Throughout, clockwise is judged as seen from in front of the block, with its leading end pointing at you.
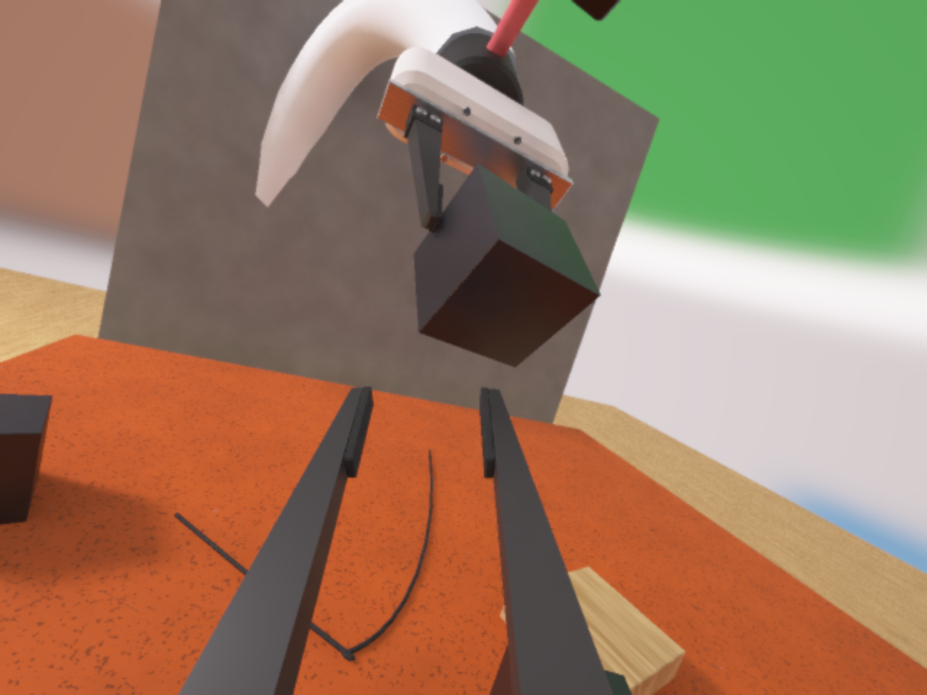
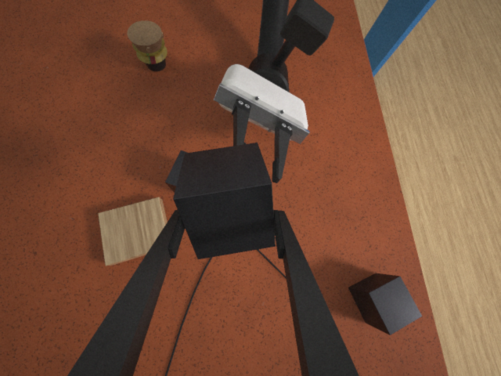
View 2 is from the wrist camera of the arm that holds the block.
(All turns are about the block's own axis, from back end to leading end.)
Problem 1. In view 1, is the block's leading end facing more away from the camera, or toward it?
toward

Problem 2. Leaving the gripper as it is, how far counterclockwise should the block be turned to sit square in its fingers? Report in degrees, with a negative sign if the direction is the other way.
8

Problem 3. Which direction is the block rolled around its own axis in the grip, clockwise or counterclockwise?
clockwise
